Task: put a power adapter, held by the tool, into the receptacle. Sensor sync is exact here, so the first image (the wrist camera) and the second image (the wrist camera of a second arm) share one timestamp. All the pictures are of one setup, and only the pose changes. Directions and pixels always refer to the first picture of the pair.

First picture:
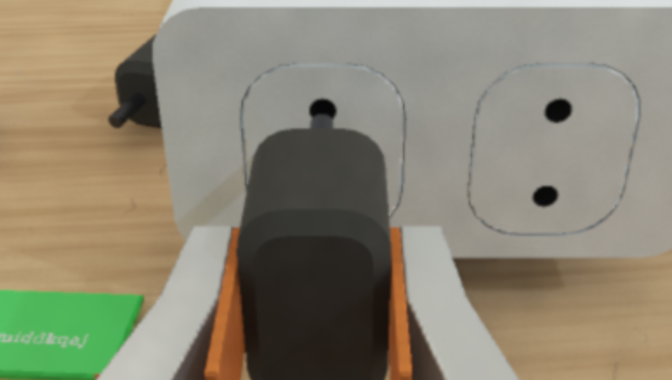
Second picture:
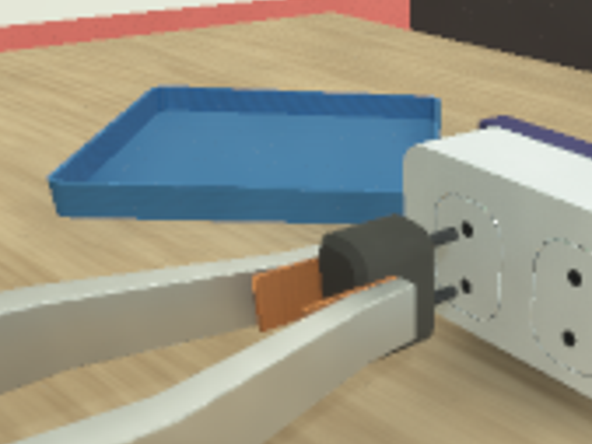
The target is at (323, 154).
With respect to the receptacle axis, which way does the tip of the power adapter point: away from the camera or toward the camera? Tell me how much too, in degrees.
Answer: 0°
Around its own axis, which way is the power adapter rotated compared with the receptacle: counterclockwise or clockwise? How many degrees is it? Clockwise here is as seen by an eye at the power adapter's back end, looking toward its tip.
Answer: 0°
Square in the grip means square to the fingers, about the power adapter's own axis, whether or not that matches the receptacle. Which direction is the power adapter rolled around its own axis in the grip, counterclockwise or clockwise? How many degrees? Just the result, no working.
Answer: 0°
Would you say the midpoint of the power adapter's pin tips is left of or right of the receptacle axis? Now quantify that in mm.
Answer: 0.0 mm
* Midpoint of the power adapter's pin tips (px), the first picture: (322, 168)

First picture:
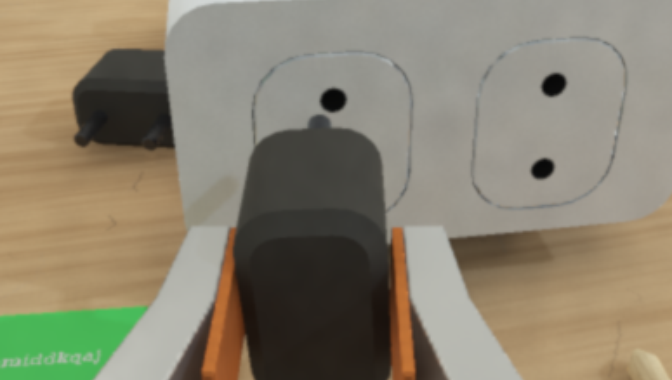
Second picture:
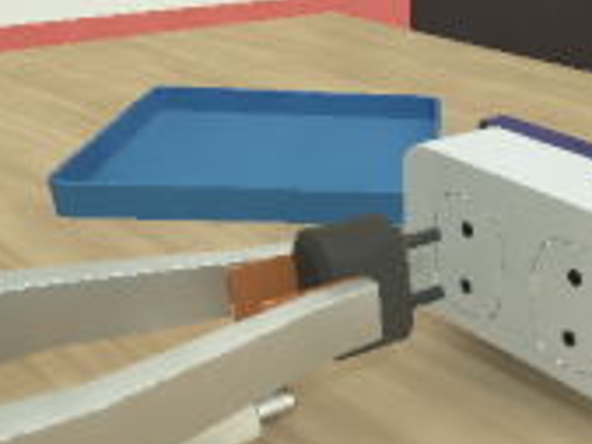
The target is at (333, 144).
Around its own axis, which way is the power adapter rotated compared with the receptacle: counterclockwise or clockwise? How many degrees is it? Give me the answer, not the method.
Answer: Counterclockwise, 3°
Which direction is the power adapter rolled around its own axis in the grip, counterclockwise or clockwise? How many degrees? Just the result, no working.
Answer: Counterclockwise, 3°
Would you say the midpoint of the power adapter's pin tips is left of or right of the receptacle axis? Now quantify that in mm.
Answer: Left, 3.2 mm
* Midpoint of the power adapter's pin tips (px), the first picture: (323, 168)

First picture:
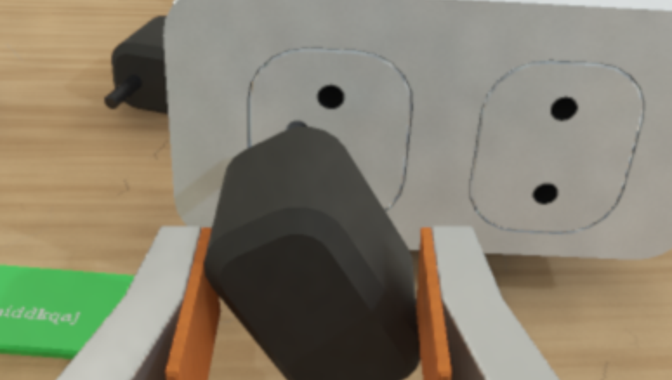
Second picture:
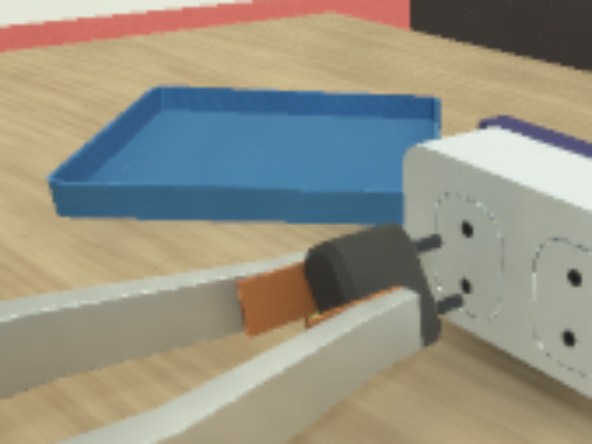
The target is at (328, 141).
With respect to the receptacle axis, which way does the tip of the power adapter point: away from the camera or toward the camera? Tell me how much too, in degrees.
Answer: 0°
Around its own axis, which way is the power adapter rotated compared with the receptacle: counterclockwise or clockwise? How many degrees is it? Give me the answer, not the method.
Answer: Counterclockwise, 32°
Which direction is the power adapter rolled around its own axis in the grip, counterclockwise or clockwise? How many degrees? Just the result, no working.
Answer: Counterclockwise, 28°
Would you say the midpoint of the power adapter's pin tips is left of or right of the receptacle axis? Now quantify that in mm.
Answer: Left, 0.7 mm
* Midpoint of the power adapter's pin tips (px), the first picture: (323, 169)

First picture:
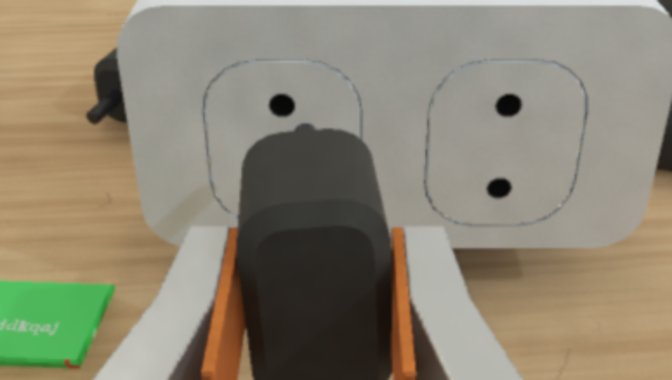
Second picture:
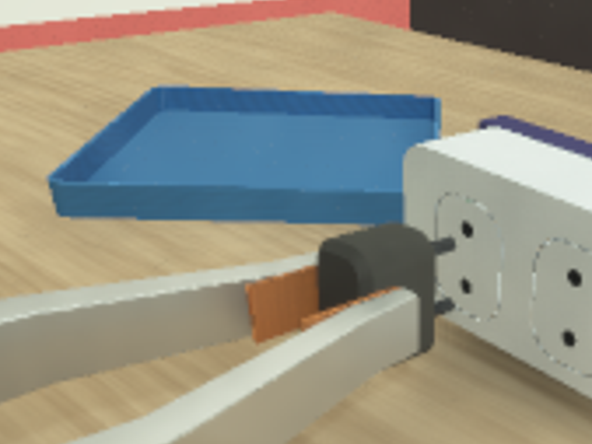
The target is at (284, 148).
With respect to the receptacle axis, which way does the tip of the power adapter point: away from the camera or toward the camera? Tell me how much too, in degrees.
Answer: Away, 4°
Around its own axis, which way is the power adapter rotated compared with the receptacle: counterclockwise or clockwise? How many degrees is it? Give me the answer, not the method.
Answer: Counterclockwise, 2°
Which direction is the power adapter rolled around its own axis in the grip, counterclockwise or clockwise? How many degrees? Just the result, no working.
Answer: Counterclockwise, 3°
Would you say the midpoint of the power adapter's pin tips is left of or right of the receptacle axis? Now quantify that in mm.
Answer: Right, 5.3 mm
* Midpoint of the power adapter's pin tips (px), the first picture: (308, 178)

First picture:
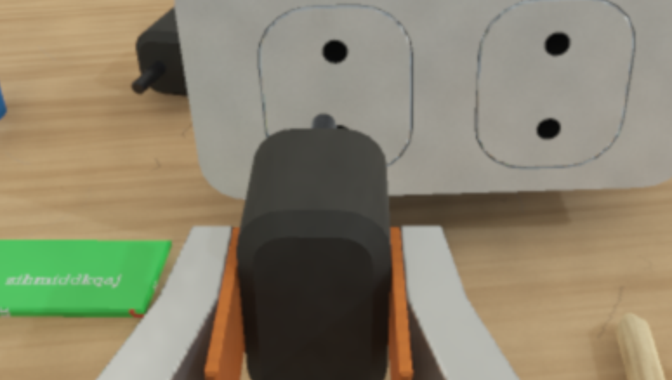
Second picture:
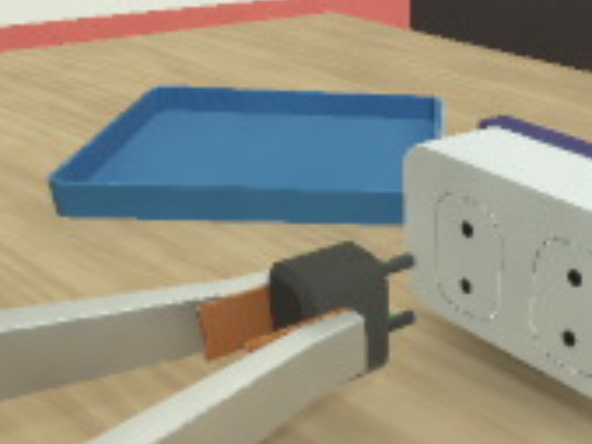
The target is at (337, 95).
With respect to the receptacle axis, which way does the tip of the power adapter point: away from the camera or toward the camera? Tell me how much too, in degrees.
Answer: 0°
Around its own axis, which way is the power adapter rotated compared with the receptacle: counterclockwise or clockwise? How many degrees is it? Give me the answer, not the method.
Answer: Clockwise, 2°
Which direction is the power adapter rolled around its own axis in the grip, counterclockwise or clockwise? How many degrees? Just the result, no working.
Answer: 0°
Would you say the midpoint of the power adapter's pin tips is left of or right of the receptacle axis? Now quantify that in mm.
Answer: Left, 1.9 mm
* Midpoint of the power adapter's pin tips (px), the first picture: (324, 167)

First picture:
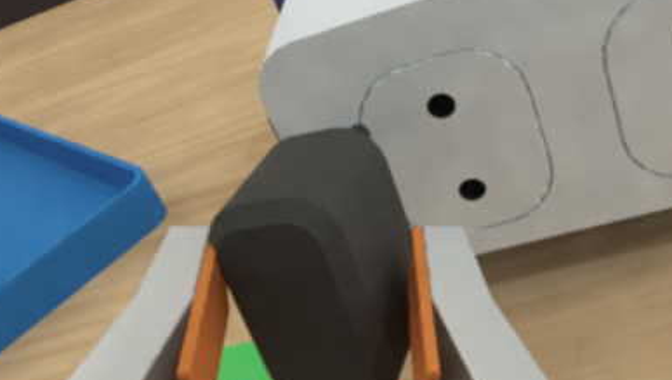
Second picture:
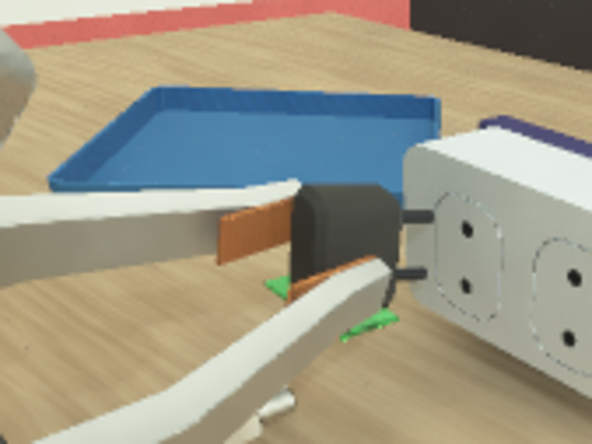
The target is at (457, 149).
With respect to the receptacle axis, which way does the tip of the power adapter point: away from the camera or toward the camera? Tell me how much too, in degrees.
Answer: Away, 5°
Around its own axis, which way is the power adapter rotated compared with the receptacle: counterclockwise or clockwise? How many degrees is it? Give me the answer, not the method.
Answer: 0°
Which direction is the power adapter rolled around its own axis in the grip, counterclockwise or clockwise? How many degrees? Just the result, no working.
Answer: Counterclockwise, 20°
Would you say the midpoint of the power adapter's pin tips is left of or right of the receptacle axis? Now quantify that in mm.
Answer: Left, 14.7 mm
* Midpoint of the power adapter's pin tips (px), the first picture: (376, 179)
